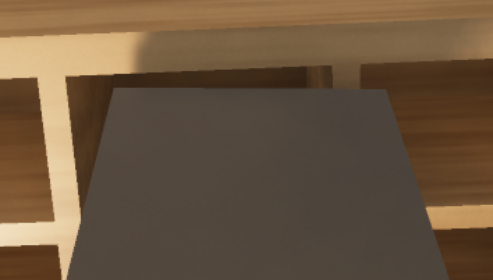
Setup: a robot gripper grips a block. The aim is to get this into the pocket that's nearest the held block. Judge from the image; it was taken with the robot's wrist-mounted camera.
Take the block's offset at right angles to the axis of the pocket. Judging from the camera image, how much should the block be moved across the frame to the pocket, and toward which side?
8.2 mm toward the left

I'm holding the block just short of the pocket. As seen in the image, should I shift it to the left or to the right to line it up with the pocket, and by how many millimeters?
To the left, 8.2 mm

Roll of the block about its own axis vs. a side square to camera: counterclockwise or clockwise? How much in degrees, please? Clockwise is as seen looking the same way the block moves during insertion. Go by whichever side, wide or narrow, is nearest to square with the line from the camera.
2° clockwise

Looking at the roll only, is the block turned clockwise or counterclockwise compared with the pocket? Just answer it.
clockwise

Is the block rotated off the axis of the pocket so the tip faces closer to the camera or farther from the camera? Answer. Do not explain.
closer

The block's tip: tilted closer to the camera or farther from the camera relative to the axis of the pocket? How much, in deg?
8° closer

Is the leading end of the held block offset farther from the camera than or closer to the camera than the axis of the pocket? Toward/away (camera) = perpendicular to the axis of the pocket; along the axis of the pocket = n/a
closer

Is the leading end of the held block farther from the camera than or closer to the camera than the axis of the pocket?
closer

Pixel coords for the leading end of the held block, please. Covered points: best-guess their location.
(248, 153)

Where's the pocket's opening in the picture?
(202, 145)

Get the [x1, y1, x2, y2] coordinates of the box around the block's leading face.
[117, 88, 382, 213]

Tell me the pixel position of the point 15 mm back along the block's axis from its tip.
(250, 216)

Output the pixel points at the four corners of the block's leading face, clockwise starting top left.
(117, 88), (382, 89), (369, 213), (125, 211)

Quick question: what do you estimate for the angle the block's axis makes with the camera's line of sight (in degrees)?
40

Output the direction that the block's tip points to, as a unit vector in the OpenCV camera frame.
[0.01, -0.41, 0.91]

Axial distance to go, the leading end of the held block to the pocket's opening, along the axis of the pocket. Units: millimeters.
3.8 mm

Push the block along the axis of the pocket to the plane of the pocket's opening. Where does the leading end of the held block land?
(247, 142)
